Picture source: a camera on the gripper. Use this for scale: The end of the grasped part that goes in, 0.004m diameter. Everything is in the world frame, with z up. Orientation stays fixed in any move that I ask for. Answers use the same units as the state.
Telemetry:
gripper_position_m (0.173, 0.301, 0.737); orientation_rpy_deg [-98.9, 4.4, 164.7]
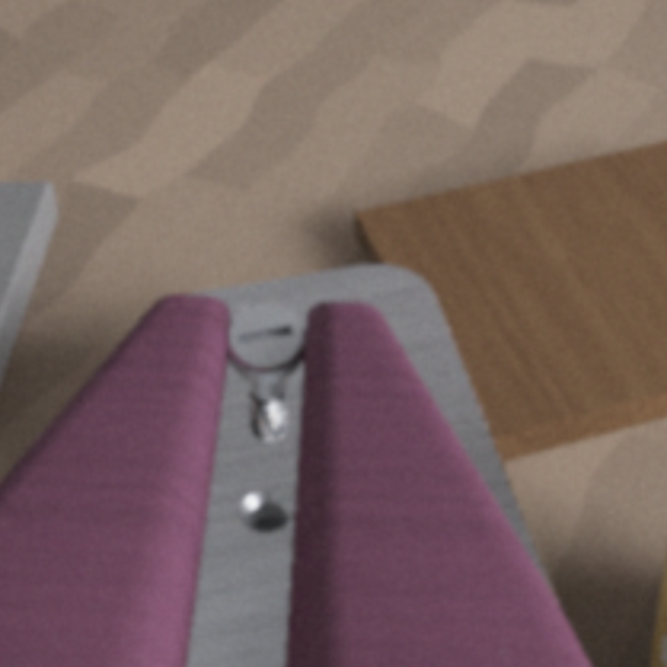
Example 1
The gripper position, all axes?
(0.173, 0.301, 0.737)
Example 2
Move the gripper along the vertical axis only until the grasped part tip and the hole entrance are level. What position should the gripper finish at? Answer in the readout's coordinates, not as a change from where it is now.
(0.173, 0.301, 0.719)
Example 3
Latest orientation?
[-98.9, 4.4, 164.7]
